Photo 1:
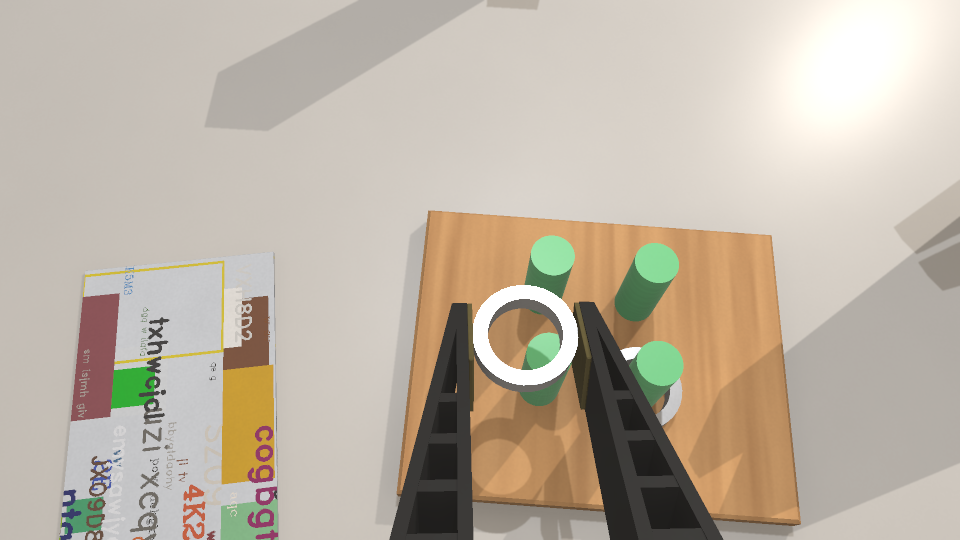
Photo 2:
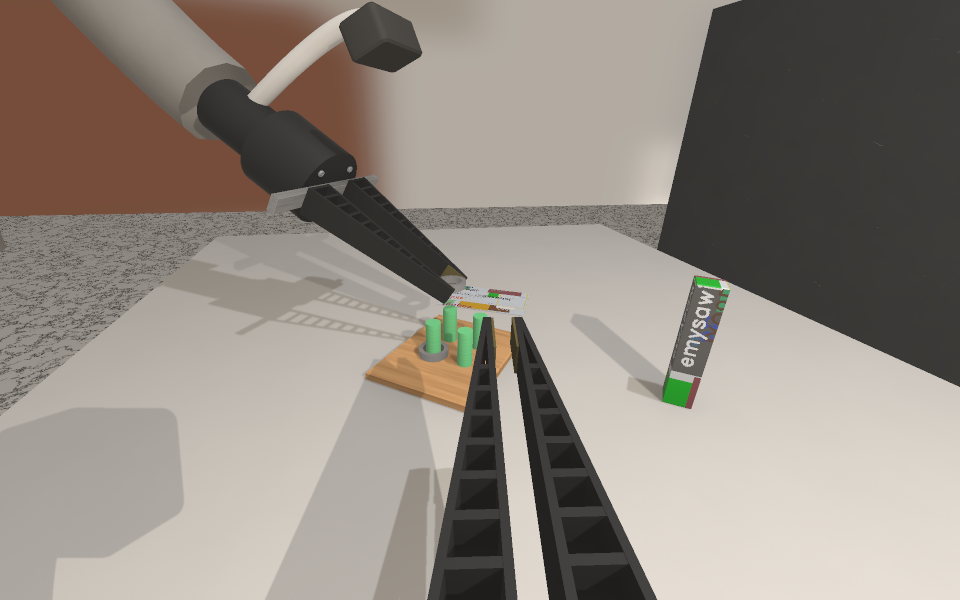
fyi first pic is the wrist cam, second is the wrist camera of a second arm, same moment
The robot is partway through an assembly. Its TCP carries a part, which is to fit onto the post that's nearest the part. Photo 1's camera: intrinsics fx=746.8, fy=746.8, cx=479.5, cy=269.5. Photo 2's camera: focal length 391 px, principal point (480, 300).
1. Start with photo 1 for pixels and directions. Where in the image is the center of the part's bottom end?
(523, 342)
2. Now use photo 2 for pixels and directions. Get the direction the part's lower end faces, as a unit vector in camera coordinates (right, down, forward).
[-0.04, 0.91, 0.42]
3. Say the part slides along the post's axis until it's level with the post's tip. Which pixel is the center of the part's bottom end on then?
(451, 304)
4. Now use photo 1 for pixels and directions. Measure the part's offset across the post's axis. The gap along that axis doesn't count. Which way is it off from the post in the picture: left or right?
Left
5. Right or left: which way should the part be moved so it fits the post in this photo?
right
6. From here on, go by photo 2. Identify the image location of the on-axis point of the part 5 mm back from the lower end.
(451, 281)
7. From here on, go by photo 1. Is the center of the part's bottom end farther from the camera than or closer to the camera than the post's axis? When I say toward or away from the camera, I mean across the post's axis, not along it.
closer
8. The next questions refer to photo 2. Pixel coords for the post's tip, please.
(450, 308)
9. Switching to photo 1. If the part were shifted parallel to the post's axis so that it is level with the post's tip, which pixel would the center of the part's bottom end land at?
(518, 363)
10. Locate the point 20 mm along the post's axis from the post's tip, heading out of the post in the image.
(559, 325)
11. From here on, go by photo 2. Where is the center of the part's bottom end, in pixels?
(451, 287)
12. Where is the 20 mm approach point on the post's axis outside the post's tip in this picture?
(450, 284)
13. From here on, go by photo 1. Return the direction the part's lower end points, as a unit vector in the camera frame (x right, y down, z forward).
[-0.02, 0.41, 0.91]
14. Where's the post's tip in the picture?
(549, 354)
